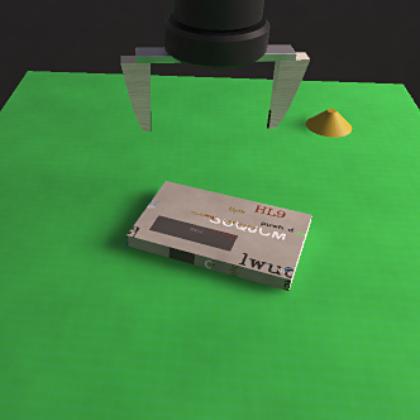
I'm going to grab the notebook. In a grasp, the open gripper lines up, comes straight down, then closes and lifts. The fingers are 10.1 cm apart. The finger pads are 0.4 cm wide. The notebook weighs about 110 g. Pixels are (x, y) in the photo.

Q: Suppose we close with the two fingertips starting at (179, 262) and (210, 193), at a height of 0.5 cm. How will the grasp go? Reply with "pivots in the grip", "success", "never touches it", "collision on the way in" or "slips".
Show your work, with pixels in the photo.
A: Way in: clear.
The fingers overlap it by 0.6 cm from their tips.
Width at the pads: 8.7 cm
Once gripped, the pads press on it head-on.
Weight: about 110 g
Center of mass: (220, 230), 2.2 cm horizontally from the middle of where it's gripped
The pads can hold that.
Answer: success
